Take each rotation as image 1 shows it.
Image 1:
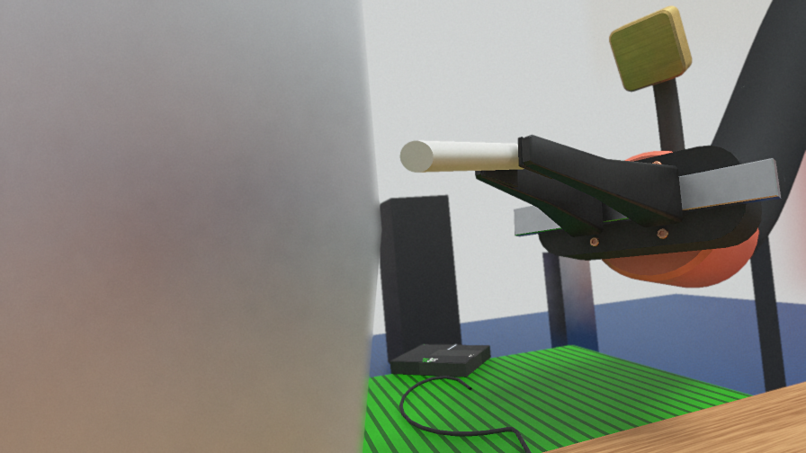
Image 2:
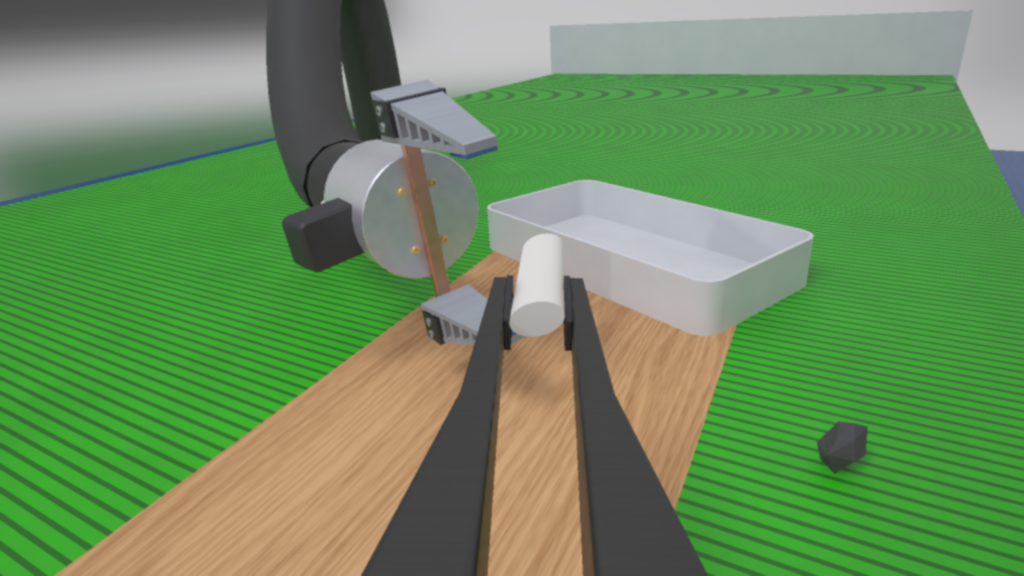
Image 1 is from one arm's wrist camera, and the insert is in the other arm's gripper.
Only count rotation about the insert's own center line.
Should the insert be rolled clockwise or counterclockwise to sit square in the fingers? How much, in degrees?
counterclockwise, 16.2°
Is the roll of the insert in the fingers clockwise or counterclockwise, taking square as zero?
clockwise
